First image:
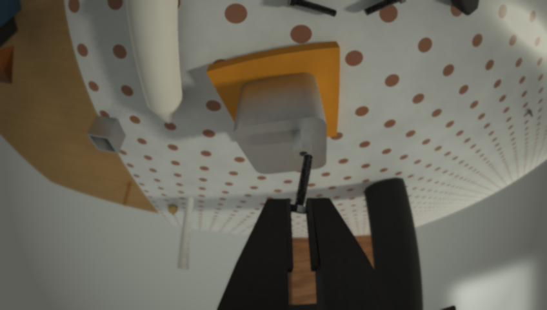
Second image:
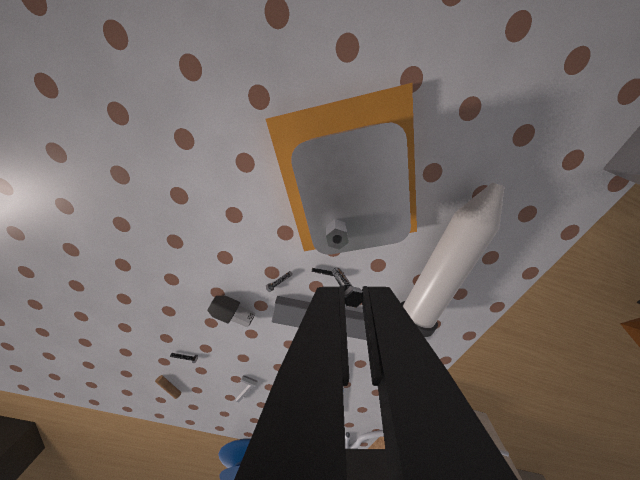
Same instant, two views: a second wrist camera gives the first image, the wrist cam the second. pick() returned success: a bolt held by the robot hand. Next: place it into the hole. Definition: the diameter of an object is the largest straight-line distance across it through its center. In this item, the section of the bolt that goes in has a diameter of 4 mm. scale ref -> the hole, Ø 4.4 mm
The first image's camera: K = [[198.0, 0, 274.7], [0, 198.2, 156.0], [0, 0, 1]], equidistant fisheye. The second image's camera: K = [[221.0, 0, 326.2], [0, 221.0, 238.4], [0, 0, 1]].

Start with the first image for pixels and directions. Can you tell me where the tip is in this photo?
[308, 155]

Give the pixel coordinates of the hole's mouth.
[303, 153]

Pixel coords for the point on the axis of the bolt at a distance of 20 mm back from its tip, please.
[299, 203]

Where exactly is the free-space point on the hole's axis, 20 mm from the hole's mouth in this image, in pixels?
[306, 193]

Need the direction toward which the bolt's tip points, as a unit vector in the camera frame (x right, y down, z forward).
[0.22, -0.93, 0.31]

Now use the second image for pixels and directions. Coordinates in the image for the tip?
[336, 271]

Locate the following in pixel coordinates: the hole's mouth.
[337, 239]

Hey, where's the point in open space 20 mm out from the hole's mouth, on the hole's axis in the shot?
[338, 264]

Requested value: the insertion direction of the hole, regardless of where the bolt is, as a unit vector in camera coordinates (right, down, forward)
[0.02, -0.44, 0.90]

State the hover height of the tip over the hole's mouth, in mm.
7.8 mm

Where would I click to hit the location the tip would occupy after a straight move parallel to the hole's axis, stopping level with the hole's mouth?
[336, 261]

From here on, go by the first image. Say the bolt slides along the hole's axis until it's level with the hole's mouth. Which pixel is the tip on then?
[307, 140]

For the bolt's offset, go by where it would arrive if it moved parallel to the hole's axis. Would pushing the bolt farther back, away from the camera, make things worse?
No

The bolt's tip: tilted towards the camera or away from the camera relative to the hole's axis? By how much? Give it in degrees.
towards, 9 deg

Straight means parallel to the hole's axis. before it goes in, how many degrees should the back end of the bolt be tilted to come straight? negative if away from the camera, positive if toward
+9°

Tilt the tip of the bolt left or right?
Left

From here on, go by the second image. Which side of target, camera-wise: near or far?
Far.

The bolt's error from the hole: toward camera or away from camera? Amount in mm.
Away from camera, 11.4 mm.
